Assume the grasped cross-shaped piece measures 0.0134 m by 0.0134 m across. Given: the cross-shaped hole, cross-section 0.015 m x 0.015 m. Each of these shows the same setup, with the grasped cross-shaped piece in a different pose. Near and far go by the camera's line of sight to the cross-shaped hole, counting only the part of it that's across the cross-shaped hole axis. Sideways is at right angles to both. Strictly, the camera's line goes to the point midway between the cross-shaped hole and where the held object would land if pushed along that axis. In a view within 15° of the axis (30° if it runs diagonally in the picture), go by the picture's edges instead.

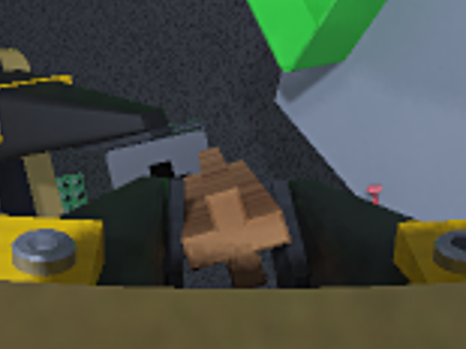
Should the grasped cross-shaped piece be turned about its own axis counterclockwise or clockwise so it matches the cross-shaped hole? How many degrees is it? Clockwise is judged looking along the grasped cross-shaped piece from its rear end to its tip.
3 degrees clockwise
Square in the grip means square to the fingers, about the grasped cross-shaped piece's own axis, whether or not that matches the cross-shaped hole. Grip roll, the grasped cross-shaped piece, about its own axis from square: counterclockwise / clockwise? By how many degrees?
18 degrees counterclockwise
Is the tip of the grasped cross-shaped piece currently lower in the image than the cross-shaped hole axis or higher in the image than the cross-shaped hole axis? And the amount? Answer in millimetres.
7.5 mm higher
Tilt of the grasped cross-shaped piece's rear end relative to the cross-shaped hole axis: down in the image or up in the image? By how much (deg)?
0 degrees
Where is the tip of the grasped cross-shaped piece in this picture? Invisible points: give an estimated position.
(216, 177)
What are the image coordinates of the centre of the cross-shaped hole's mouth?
(166, 190)
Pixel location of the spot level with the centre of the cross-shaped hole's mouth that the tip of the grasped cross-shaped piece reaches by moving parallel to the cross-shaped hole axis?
(211, 162)
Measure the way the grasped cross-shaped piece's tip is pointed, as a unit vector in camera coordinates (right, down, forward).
[-0.07, 0.14, 0.99]

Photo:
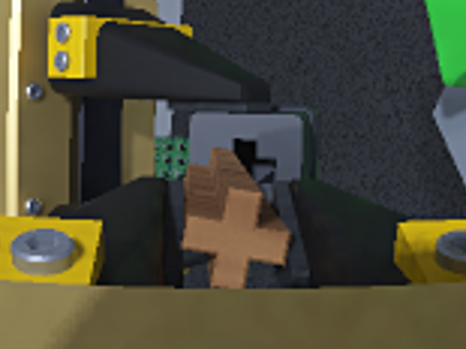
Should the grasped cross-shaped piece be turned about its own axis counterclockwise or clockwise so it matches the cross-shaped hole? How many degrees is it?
9 degrees counterclockwise
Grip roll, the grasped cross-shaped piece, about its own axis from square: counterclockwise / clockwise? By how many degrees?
9 degrees clockwise
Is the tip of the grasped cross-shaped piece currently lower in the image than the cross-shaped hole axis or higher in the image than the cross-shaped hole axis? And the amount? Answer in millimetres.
0.0 mm
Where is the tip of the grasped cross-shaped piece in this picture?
(216, 177)
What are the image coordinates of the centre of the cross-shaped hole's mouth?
(244, 170)
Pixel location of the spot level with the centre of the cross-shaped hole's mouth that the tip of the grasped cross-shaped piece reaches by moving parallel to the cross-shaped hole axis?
(230, 169)
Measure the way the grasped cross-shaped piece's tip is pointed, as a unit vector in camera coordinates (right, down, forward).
[-0.07, 0.14, 0.99]

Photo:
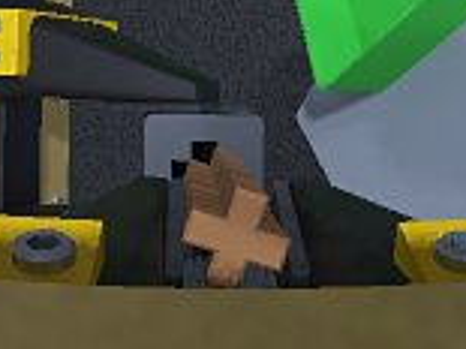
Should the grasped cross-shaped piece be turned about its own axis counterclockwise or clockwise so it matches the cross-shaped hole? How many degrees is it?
17 degrees counterclockwise
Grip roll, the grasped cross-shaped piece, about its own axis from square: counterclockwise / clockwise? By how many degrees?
17 degrees clockwise
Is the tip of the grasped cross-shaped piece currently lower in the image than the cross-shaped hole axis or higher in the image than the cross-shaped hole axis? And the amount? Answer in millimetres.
0.1 mm lower
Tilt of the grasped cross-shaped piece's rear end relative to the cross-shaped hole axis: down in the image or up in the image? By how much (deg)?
0 degrees
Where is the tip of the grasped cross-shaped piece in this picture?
(216, 177)
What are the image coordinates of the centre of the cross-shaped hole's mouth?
(203, 173)
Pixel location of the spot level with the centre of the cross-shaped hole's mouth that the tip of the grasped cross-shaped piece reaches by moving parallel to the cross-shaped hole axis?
(215, 174)
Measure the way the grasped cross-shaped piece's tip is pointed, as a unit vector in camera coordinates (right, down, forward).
[-0.07, 0.14, 0.99]

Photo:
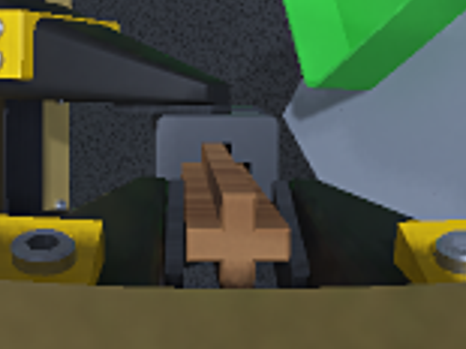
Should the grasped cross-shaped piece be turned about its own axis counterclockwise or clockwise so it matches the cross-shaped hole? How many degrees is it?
1 degree counterclockwise
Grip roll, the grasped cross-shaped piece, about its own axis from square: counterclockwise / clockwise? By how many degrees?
0 degrees
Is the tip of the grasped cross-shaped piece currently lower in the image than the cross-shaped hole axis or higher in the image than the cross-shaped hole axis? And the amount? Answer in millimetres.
1.2 mm higher
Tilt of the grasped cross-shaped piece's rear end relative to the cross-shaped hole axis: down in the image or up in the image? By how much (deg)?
1 degree down
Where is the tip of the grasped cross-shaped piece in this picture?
(211, 172)
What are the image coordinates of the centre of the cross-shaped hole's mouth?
(217, 175)
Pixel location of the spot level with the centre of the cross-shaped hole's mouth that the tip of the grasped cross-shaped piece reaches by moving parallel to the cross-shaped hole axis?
(210, 170)
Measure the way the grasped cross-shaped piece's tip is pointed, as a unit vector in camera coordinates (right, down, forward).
[-0.08, 0.12, 0.99]

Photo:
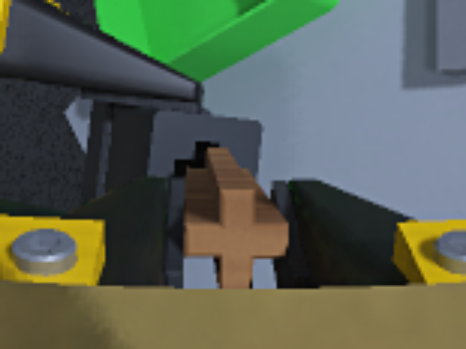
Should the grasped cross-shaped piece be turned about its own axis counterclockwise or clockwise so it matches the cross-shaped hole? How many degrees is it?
6 degrees clockwise
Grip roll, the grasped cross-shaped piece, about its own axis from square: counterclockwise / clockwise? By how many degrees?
0 degrees
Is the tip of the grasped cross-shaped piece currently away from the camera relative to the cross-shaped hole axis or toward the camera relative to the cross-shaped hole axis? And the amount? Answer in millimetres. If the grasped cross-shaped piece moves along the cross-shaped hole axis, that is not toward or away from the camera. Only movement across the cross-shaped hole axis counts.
0.0 mm
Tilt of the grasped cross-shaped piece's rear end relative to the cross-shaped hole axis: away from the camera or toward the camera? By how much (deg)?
23 degrees toward
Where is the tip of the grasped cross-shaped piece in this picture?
(216, 177)
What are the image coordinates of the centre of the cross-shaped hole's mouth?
(204, 174)
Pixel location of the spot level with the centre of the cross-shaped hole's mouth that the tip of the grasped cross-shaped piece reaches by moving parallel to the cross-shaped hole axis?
(204, 174)
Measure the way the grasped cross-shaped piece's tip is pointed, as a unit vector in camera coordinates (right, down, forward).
[-0.07, 0.14, 0.99]

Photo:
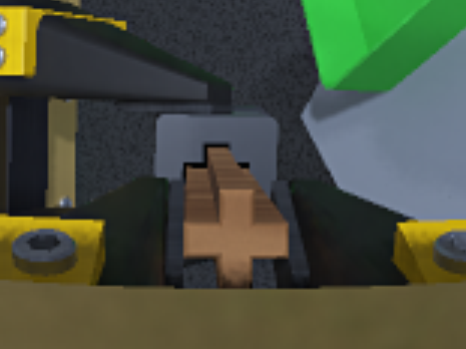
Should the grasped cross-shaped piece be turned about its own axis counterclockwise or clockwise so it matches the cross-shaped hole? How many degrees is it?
0 degrees
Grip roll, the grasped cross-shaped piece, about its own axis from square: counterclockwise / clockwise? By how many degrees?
0 degrees
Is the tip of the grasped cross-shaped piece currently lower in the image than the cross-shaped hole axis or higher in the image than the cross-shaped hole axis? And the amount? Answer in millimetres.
0.0 mm
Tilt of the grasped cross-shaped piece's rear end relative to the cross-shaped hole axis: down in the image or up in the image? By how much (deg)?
0 degrees
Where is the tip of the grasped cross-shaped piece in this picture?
(216, 177)
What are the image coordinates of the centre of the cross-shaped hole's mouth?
(216, 176)
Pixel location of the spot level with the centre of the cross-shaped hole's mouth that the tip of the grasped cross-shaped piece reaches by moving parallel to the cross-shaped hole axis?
(216, 176)
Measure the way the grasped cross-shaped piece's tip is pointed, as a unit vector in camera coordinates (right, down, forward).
[-0.06, 0.14, 0.99]
